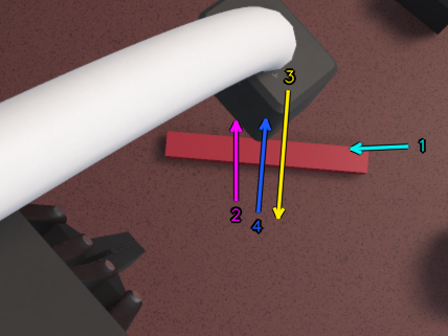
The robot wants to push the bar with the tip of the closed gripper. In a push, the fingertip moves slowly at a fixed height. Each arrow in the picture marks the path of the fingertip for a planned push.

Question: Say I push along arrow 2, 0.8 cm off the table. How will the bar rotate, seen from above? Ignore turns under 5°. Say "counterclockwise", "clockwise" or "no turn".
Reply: clockwise
